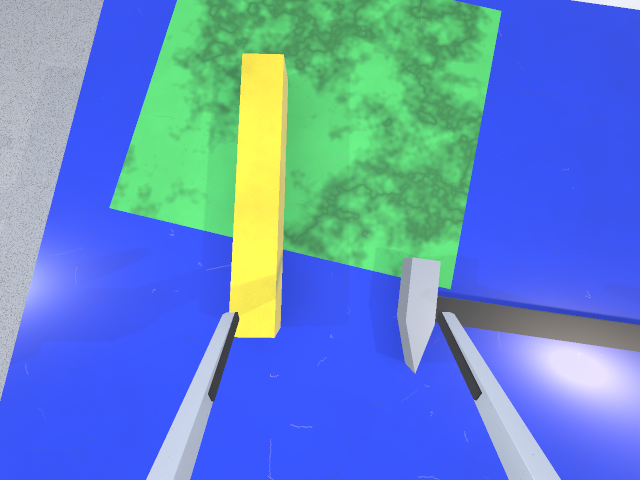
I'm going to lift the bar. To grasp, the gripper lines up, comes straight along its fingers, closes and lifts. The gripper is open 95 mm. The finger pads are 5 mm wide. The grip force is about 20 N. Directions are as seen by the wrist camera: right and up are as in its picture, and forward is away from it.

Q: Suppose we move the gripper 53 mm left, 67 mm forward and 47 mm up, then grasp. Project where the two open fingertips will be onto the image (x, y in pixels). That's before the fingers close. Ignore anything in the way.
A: (194, 224) and (323, 225)

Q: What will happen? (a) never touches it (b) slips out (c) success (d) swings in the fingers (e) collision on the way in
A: c

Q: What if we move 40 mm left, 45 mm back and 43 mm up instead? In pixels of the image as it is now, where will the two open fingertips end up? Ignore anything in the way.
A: (60, 217) and (373, 218)

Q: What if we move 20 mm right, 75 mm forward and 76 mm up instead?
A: (295, 188) and (419, 188)

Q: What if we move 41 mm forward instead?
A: (259, 296) and (408, 296)

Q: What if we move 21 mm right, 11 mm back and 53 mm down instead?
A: (278, 445) and (496, 444)
